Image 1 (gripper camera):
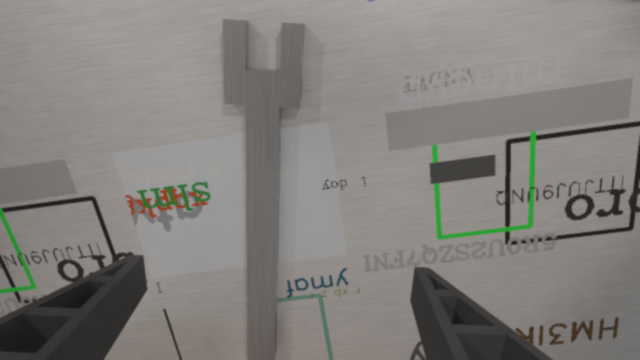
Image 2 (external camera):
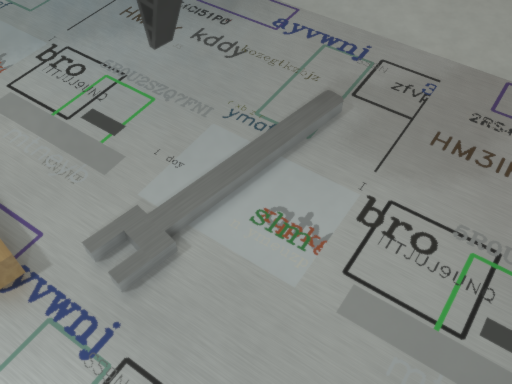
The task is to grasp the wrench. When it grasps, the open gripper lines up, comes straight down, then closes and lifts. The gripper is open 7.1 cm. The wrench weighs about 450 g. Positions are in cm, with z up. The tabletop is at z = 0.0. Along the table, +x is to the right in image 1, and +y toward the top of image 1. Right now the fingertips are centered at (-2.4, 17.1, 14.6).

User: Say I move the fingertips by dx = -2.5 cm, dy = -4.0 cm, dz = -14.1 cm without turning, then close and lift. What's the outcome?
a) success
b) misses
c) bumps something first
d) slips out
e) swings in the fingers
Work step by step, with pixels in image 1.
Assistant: Open fingertips: (208, 203) and (322, 207)
Their height above the table: 0.4 cm
Way in: clear.
The fingers overlap it by 0.7 cm from their tips.
Width at the pads: 1.9 cm
Once gripped, the pads press on it head-on.
Weight: about 450 g
Center of mass: (263, 202), 0.3 cm horizontally from the middle of where it's gripped
The pads can hold that.
Answer: a
